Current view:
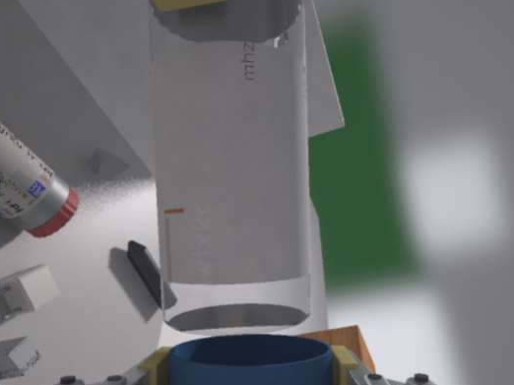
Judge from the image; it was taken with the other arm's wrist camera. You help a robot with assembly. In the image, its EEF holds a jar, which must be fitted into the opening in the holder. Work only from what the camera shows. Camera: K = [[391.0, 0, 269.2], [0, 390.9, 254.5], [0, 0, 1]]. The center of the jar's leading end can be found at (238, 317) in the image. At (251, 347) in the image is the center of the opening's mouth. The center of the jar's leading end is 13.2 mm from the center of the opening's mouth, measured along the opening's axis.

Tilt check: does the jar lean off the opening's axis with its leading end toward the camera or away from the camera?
away

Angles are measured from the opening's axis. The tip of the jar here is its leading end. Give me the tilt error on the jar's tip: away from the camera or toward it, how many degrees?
Away from the camera, 6°

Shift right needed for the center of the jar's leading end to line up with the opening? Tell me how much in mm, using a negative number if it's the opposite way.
5
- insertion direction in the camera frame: [0.01, 1.00, -0.04]
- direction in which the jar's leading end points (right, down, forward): [0.03, 1.00, 0.07]
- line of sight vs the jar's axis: 77°
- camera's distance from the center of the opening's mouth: 17.5 cm
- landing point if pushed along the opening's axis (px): (238, 347)
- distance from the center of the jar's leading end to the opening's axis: 6 mm
